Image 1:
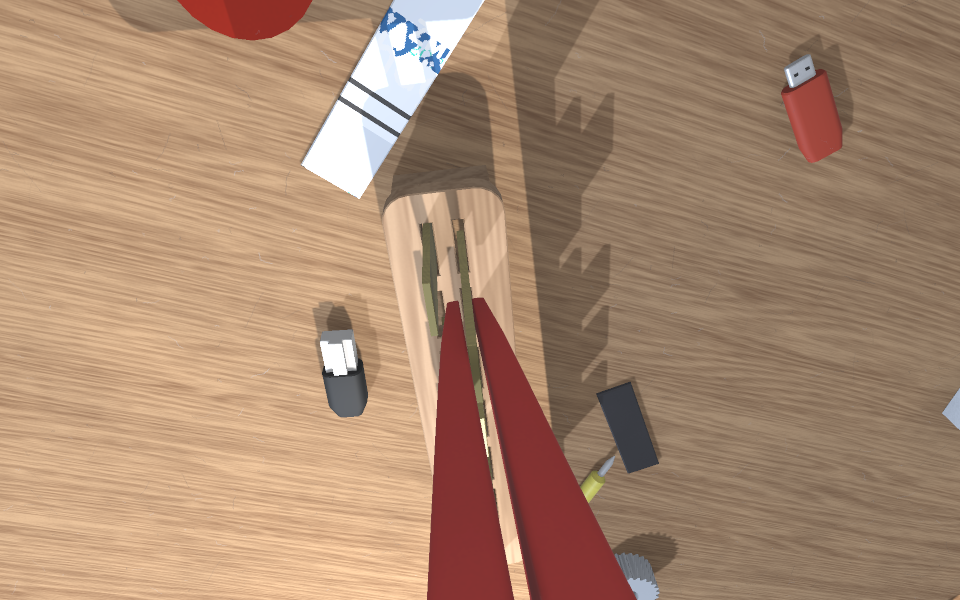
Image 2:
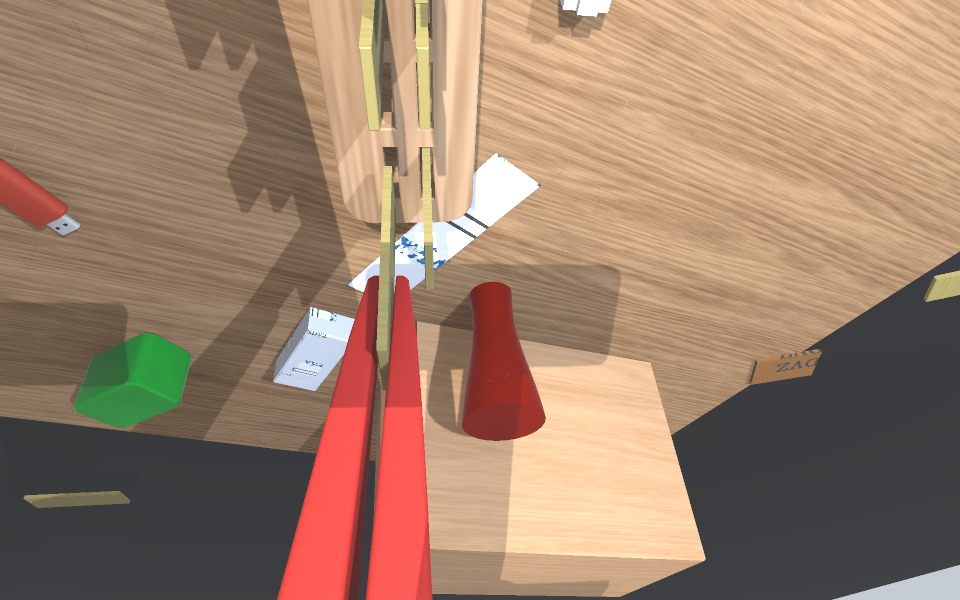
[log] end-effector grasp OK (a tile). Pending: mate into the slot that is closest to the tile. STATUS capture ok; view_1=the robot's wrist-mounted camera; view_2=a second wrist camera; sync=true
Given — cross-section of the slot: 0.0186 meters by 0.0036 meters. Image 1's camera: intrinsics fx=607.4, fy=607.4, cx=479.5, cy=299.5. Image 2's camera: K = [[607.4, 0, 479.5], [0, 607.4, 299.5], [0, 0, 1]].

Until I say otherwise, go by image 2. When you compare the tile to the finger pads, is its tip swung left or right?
Left
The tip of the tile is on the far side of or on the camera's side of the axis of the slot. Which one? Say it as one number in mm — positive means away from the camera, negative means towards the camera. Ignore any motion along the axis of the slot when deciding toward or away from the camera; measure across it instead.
0.2
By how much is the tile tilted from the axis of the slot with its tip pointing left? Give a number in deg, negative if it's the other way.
0
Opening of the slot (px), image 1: (460, 246)
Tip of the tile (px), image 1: (462, 255)
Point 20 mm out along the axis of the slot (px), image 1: (464, 278)
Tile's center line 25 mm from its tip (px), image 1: (467, 298)
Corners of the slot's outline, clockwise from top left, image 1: (451, 220), (463, 219), (469, 271), (458, 272)
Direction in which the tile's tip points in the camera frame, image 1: [-0.07, -0.53, 0.84]
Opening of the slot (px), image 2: (391, 175)
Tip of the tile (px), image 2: (390, 190)
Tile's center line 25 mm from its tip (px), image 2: (388, 258)
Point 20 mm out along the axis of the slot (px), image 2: (390, 225)
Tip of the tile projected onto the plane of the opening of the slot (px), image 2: (390, 175)
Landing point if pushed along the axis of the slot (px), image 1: (461, 246)
